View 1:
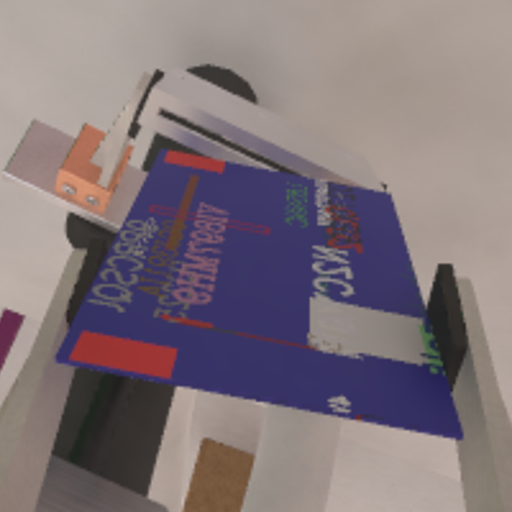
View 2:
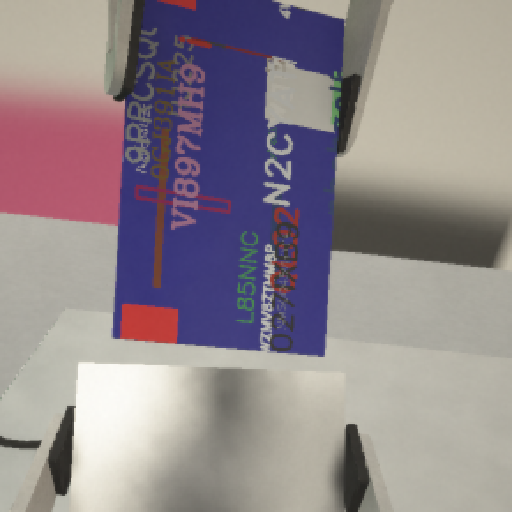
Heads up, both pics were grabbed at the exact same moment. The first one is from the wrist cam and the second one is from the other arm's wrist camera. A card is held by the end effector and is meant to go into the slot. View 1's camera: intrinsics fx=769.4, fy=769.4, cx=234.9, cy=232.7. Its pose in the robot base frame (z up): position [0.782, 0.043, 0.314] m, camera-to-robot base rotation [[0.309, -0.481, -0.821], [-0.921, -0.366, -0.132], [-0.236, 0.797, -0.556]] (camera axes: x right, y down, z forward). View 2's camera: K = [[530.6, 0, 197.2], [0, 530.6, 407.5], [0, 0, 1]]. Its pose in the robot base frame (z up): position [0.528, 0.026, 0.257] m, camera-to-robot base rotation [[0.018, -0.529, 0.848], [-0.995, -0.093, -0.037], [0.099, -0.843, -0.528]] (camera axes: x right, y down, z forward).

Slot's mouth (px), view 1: (265, 161)
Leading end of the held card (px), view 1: (275, 172)
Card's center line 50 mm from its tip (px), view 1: (268, 272)
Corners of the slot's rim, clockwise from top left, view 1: (164, 110), (365, 205), (362, 211), (161, 116)
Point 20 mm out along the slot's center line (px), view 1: (264, 181)
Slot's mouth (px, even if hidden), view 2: (211, 371)
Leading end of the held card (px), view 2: (223, 347)
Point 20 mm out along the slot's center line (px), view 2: (213, 291)
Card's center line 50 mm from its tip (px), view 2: (235, 142)
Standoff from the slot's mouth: 6 mm
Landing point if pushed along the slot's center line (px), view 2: (222, 371)
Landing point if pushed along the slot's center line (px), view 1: (275, 167)
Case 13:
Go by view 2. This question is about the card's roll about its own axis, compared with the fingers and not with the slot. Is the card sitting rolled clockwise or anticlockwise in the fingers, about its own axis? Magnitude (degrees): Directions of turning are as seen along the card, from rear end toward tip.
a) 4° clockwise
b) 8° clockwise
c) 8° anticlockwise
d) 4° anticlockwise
b
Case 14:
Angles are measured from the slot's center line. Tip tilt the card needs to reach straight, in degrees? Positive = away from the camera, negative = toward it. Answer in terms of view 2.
-7°
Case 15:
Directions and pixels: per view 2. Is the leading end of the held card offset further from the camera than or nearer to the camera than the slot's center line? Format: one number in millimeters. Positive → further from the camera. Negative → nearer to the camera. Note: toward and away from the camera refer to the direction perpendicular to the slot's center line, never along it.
0
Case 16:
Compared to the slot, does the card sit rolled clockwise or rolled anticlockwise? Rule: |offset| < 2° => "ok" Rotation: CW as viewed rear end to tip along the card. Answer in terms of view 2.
Anticlockwise
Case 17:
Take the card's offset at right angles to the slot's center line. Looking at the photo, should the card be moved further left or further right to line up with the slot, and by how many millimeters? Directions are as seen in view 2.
Further left, 3 mm
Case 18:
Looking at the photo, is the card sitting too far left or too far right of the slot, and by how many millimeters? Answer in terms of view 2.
Too far right, 3 mm
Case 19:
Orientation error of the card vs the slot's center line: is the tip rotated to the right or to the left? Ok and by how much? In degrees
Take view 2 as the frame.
Left, 2°
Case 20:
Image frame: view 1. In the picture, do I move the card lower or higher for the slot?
Move it higher in the picture.
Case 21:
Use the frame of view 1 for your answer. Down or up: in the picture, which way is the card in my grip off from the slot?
down
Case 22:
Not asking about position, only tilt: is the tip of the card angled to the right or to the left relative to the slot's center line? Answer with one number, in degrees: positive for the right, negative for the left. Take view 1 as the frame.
2
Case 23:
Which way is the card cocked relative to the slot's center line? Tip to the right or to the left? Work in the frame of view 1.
Right
